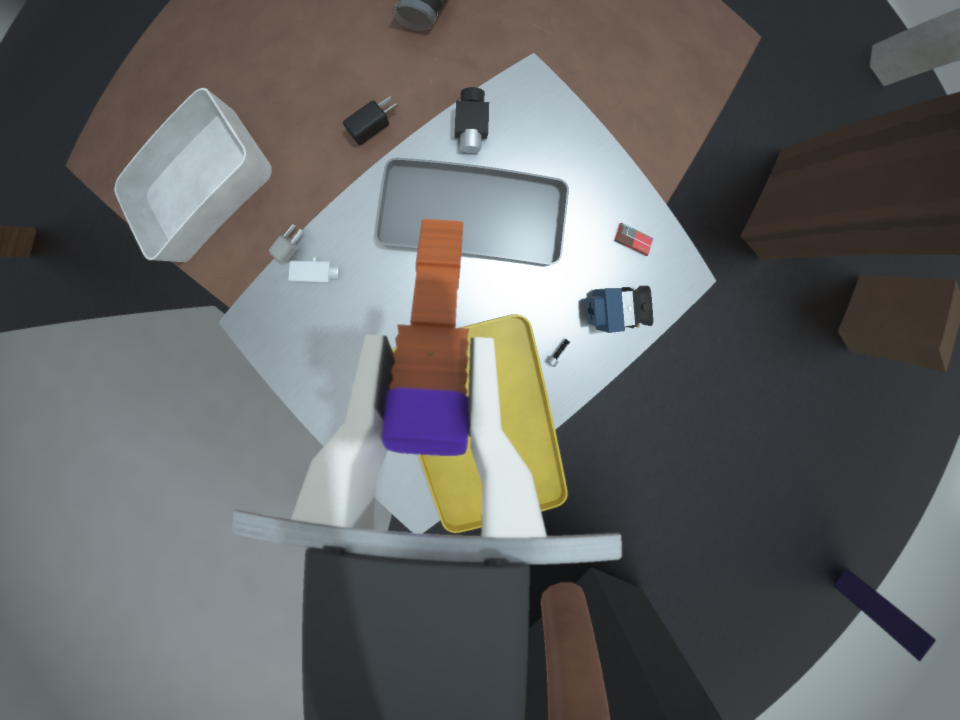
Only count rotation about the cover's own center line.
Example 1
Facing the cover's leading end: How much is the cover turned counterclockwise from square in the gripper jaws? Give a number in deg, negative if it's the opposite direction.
5
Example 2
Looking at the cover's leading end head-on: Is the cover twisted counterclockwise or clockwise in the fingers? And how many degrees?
Counterclockwise, 5 degrees
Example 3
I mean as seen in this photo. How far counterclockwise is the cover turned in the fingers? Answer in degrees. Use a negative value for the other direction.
-5
